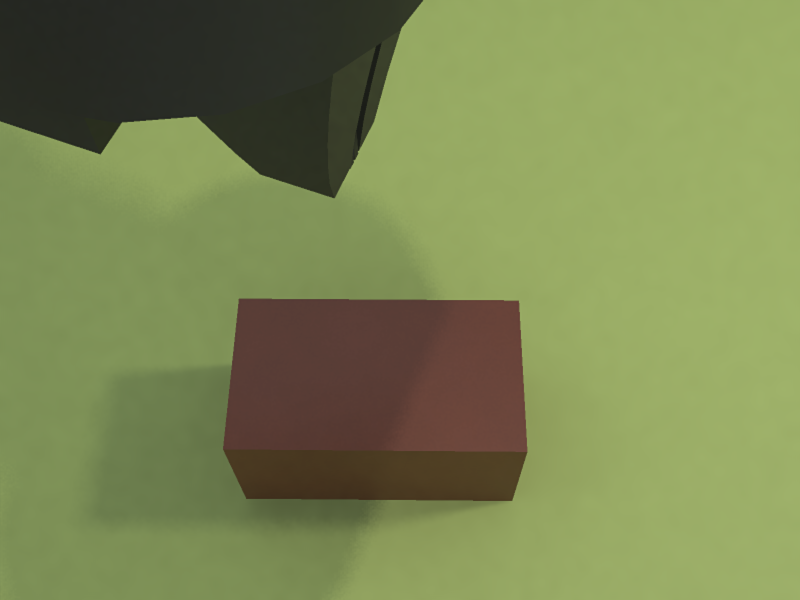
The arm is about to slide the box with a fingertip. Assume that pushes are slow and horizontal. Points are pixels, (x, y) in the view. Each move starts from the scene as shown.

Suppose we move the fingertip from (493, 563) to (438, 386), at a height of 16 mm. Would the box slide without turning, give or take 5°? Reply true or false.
false

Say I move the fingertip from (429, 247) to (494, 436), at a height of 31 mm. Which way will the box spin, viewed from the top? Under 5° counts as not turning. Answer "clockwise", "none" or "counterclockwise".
clockwise

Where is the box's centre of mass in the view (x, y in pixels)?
(378, 402)

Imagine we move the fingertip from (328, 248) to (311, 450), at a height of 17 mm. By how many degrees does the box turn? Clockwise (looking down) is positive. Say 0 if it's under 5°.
-55

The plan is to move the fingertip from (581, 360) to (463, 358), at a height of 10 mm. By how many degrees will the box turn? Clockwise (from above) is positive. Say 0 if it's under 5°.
-8
